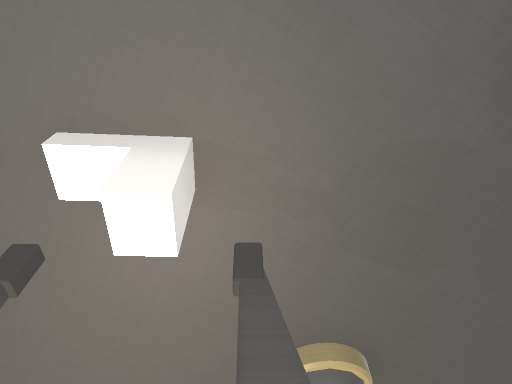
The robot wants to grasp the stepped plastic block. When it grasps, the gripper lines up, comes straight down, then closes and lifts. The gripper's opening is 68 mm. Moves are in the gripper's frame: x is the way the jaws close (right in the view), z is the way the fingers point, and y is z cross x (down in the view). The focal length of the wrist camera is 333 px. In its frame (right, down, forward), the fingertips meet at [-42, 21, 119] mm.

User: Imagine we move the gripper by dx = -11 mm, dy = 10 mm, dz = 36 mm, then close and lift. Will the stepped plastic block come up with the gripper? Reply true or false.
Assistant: true

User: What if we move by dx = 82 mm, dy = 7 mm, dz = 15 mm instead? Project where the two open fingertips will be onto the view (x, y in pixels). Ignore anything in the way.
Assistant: [271, 237] and [434, 236]

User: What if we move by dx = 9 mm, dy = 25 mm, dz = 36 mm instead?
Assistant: [117, 240] and [256, 240]

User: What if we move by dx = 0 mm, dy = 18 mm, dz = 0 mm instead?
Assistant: [58, 287] and [235, 286]

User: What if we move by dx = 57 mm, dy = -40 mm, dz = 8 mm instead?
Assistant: [198, 138] and [409, 139]

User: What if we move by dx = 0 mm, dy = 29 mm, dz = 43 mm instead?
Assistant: [105, 237] and [238, 236]

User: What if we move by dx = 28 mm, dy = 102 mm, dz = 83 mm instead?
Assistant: [187, 279] and [280, 278]

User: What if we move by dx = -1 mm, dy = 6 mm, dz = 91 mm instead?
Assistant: [124, 155] and [238, 155]
